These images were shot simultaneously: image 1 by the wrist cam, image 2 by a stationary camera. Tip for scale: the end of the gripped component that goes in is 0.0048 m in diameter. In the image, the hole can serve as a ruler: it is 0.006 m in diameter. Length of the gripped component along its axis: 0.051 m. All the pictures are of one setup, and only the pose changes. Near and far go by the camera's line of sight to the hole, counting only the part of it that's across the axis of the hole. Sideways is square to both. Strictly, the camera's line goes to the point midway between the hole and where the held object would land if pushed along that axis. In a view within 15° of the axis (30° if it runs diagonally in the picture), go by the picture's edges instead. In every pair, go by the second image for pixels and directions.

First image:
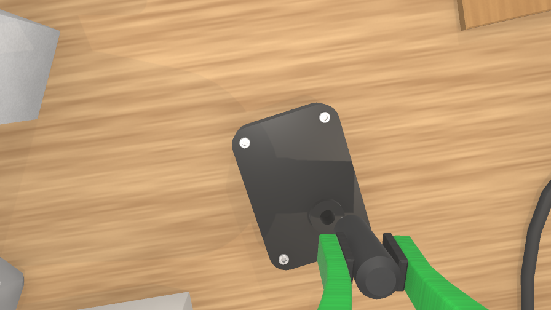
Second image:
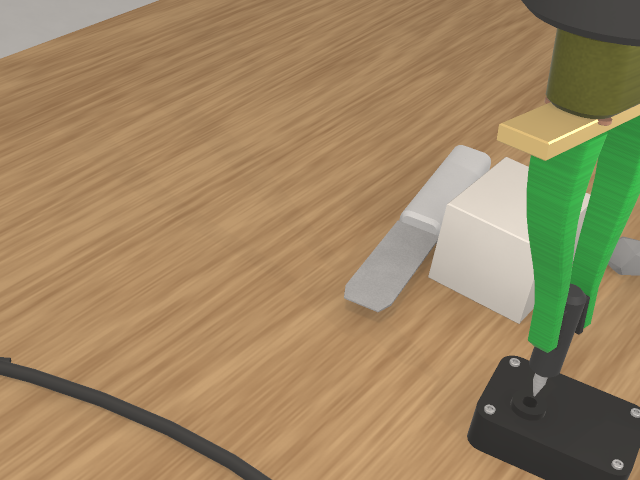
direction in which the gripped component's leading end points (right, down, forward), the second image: [-0.15, 0.81, 0.57]
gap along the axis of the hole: 8 mm

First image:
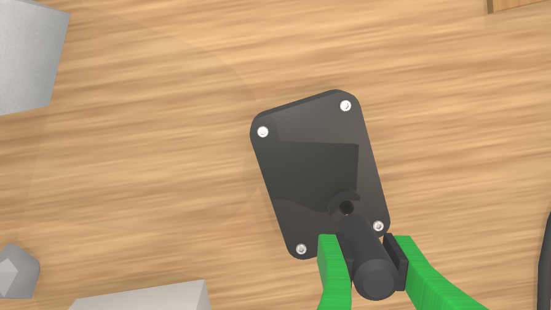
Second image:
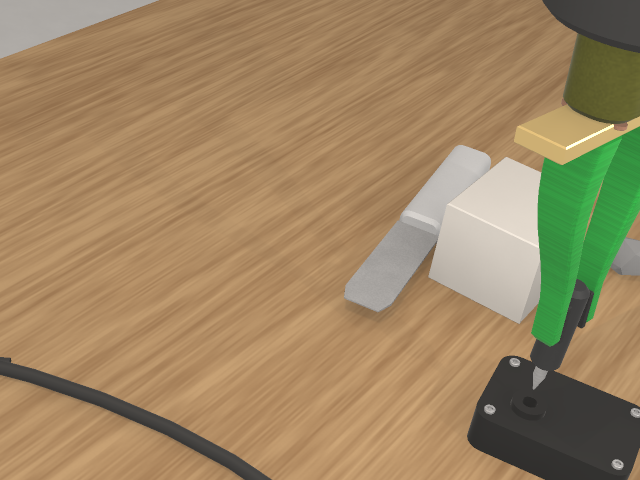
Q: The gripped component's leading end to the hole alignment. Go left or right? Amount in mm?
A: 0 mm
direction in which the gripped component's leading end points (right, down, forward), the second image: [-0.19, 0.81, 0.56]
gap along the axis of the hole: 6 mm

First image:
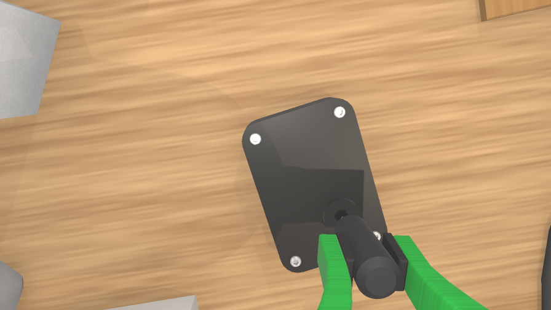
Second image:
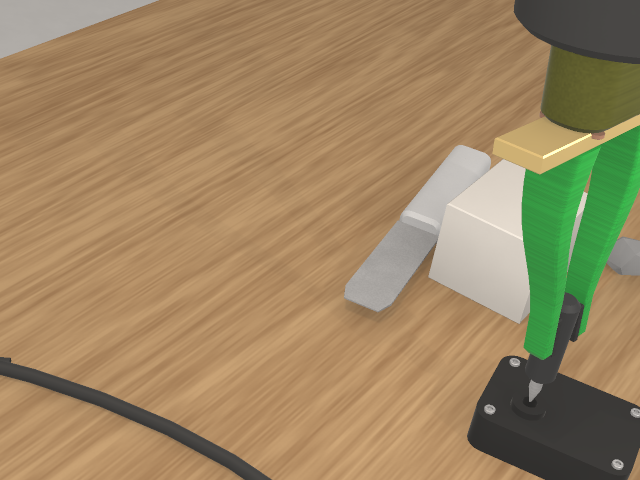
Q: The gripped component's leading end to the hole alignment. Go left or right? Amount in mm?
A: 0 mm
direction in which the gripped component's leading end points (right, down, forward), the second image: [-0.15, 0.81, 0.57]
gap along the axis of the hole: 0 mm
